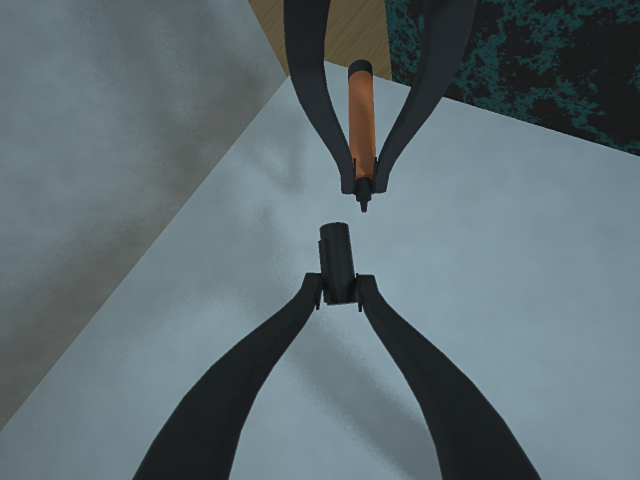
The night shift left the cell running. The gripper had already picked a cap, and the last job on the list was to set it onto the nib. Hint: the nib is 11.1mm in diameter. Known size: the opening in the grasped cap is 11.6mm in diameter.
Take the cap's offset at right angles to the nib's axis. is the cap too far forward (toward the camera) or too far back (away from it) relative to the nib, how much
too far forward, 25.7 mm

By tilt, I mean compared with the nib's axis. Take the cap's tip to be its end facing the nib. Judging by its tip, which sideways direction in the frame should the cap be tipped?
Right

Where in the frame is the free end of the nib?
[364, 211]

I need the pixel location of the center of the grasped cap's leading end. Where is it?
[333, 227]

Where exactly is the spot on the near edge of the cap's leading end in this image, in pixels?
[332, 222]

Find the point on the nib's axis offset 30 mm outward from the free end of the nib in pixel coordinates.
[365, 257]

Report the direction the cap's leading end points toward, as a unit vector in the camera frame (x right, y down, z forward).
[-0.09, -0.96, 0.28]

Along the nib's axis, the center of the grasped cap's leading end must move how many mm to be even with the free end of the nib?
19.0 mm

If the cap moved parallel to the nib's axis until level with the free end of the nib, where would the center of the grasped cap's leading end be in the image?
[334, 194]
